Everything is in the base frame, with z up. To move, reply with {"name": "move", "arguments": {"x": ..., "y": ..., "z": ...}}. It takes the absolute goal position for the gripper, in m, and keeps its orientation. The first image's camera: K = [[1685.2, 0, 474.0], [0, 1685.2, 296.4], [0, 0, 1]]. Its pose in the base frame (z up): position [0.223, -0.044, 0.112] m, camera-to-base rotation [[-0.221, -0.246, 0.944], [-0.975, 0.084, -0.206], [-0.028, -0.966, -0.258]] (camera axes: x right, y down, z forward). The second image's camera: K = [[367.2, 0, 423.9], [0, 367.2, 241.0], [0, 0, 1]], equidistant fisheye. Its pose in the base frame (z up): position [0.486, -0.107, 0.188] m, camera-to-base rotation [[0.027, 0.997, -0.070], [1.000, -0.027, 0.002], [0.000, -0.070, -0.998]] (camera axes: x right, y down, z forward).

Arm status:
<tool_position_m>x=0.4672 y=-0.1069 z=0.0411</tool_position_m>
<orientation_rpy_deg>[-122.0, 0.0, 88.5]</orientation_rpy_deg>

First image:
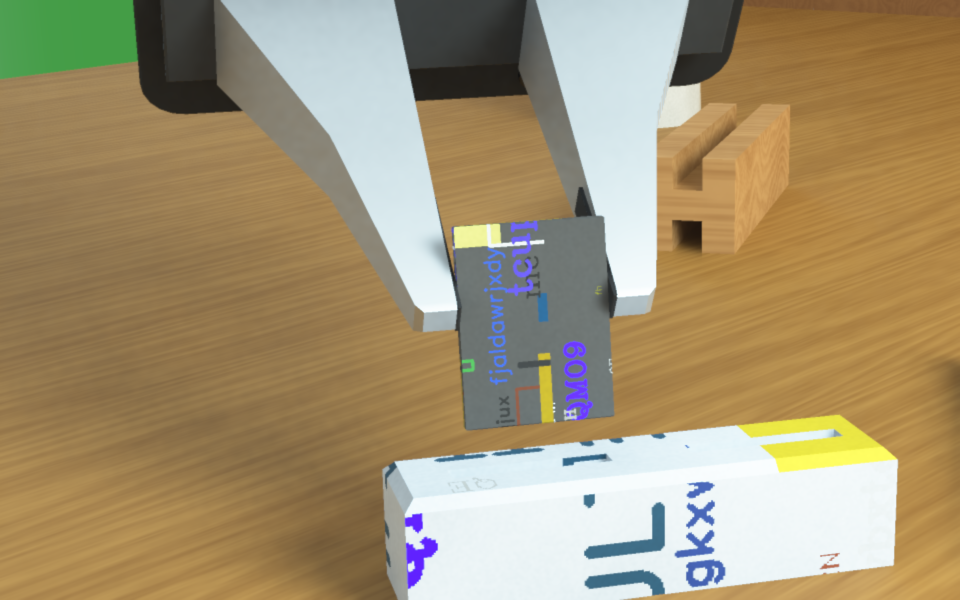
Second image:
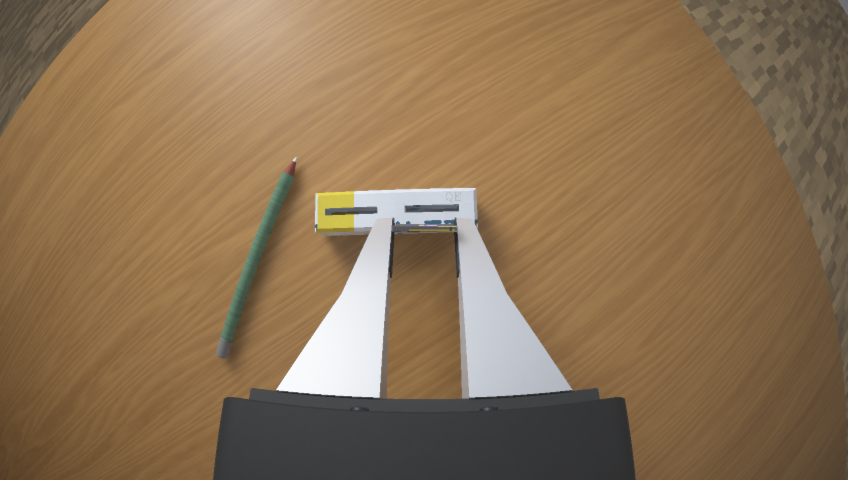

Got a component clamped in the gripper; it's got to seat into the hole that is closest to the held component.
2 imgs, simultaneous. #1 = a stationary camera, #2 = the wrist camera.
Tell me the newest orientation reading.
[-122.0, 0.0, 88.5]
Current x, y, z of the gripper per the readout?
x=0.4672 y=-0.1069 z=0.0411
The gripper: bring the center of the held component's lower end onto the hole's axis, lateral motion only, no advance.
{"name": "move", "arguments": {"x": 0.4585, "y": -0.1031, "z": 0.0411}}
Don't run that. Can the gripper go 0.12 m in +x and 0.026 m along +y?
{"name": "move", "arguments": {"x": 0.5872, "y": -0.0809, "z": 0.0411}}
